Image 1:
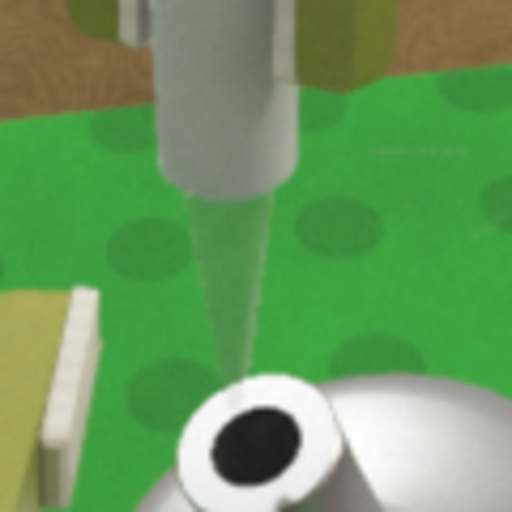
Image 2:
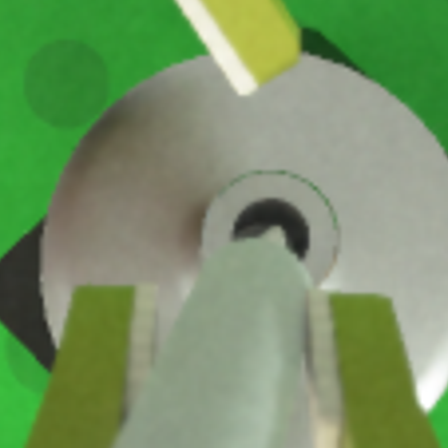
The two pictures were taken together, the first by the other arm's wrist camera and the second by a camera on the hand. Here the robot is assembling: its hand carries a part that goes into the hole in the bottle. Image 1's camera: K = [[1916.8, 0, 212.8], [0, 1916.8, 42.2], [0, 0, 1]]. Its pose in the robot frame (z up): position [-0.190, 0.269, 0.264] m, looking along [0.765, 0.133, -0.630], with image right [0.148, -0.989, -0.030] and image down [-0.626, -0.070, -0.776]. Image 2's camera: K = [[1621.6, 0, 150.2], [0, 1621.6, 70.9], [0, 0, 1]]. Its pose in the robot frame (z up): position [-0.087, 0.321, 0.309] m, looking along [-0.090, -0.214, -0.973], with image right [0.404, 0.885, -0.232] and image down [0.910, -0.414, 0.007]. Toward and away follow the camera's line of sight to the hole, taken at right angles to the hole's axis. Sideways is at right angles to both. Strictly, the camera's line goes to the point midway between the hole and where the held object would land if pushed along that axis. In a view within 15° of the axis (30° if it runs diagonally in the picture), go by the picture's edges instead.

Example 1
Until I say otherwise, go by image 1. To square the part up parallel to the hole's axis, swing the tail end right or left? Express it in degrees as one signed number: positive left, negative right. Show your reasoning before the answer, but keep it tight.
Leading end at (234,404)
30 mm back along its center line: (226,115)
If it were straight, that would be at (113,183)
The difference has a component of 133.2 px right
At about 12.79 px/mm, that's 133.2 / 12.79 = 10.4 mm
Its tail end leans asin(10.4 / 30) = 20° that way, so its leading end points left
Answer: +20
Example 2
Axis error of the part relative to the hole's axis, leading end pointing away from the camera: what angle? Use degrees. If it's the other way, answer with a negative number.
-6
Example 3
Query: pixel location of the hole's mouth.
(256,445)
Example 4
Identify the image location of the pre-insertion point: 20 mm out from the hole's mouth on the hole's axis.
(182,311)
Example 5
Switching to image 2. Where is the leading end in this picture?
(275,233)
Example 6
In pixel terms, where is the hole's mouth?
(271,237)
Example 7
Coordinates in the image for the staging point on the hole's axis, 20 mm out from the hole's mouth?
(281,215)
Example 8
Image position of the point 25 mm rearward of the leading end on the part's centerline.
(255,294)
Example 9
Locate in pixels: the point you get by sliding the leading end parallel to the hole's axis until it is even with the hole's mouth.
(272,239)
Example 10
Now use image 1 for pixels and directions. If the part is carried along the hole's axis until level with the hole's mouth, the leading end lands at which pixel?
(255,443)
